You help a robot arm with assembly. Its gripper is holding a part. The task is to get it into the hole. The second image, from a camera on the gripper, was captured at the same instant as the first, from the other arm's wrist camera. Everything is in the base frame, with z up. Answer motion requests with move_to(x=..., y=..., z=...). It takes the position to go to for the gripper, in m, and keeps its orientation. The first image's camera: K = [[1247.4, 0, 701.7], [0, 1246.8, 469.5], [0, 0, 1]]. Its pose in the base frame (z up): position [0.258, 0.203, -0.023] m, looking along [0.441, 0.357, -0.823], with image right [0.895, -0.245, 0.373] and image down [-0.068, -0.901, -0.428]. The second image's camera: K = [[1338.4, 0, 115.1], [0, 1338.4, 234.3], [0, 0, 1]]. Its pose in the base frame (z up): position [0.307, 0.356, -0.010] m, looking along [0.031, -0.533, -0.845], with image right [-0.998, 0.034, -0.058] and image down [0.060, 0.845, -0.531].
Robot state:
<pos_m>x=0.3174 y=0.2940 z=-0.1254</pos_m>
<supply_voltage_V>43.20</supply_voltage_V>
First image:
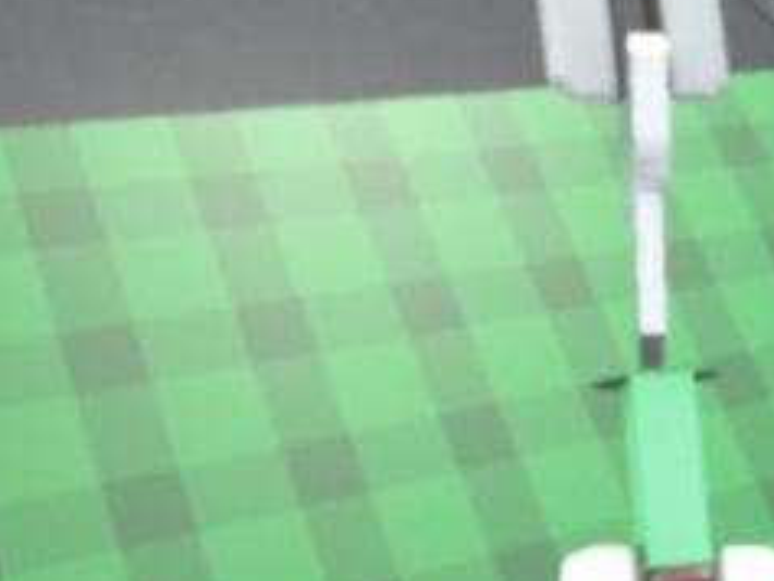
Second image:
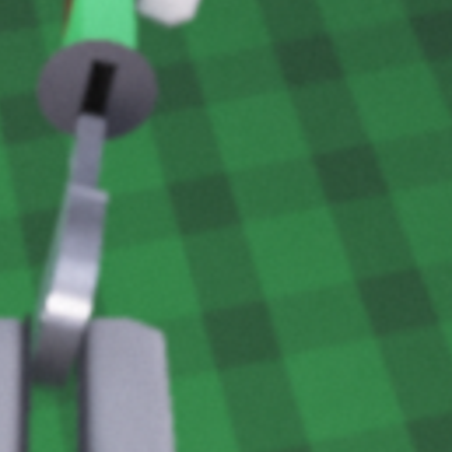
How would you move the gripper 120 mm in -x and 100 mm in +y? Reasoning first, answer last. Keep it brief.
Now at x=0.3174 y=0.2940 z=-0.1254
Move by x=-0.1200 y=0.1000 z=0.0000
x: 0.3174 - 0.1200 = 0.1974
y: 0.2940 + 0.1000 = 0.3940
z: -0.1254 + 0.0000 = -0.1254
=> move_to(x=0.1974, y=0.3940, z=-0.1254)
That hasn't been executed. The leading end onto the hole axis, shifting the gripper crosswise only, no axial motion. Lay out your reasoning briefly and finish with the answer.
Now at x=0.3174 y=0.2940 z=-0.1254
Move by x=-0.0012 y=-0.0013 z=0.0034
x: 0.3174 - 0.0012 = 0.3162
y: 0.2940 - 0.0013 = 0.2927
z: -0.1254 + 0.0034 = -0.1220
=> move_to(x=0.3162, y=0.2927, z=-0.1220)
